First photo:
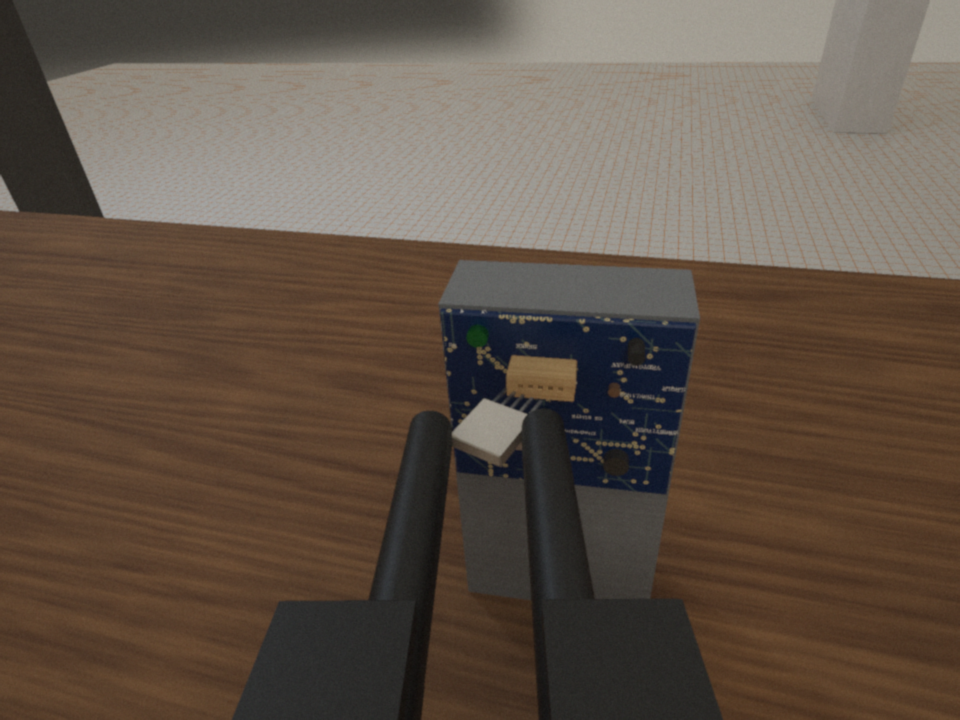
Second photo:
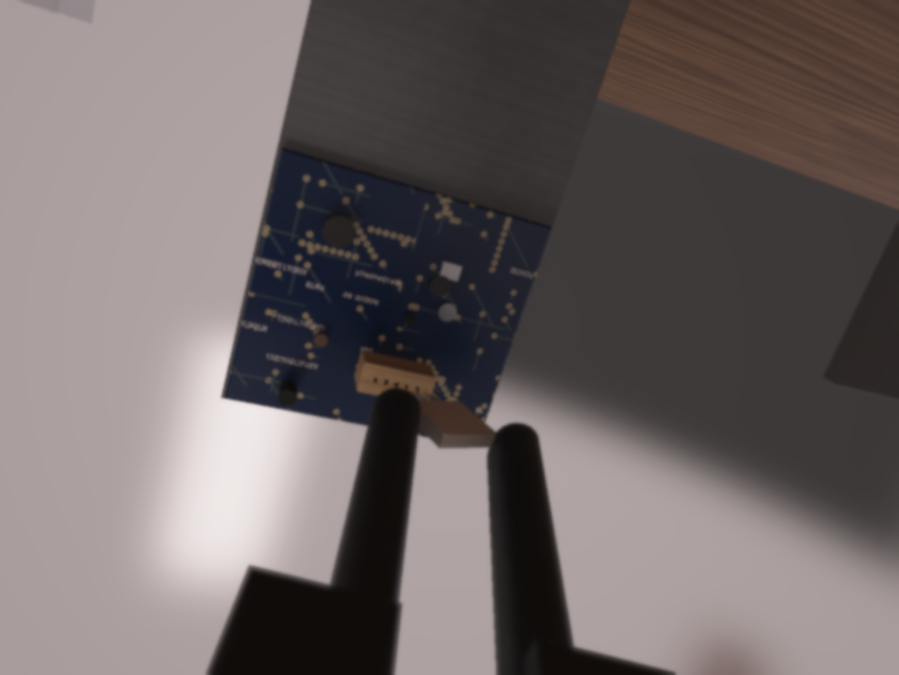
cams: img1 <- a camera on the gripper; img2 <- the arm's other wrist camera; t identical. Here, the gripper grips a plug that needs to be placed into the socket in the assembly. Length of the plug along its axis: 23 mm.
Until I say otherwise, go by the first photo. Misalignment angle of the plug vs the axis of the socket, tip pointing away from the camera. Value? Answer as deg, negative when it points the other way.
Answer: -4
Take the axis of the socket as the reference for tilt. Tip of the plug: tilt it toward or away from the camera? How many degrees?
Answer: Away, 4°
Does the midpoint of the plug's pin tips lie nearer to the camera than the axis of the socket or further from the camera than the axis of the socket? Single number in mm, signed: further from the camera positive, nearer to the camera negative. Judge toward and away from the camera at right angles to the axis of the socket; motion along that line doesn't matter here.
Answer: 0.9
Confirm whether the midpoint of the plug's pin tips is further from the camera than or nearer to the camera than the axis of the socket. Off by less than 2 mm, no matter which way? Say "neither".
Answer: neither
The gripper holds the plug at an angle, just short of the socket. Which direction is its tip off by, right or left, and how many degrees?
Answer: Right, 21 degrees
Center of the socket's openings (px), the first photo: (540, 387)
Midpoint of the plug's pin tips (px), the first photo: (523, 395)
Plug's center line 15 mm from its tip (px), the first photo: (492, 431)
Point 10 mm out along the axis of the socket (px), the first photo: (535, 413)
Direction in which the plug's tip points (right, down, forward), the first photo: [0.54, -0.51, 0.67]
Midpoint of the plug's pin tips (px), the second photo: (415, 392)
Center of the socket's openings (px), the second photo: (396, 384)
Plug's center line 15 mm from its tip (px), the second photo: (449, 423)
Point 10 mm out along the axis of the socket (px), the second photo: (402, 402)
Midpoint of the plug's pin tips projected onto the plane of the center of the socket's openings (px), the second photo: (413, 386)
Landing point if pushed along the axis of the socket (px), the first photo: (525, 387)
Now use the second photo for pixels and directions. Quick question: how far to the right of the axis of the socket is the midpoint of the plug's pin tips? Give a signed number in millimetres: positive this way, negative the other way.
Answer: 3.4
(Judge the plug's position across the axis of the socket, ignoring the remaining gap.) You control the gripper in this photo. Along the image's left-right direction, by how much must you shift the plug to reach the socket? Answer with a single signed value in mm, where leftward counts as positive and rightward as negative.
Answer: +3.4 mm
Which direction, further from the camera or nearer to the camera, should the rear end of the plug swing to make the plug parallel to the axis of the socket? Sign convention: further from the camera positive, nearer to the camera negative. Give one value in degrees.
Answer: -12
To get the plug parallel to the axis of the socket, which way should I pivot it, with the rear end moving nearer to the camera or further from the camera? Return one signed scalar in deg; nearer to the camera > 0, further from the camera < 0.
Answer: 12
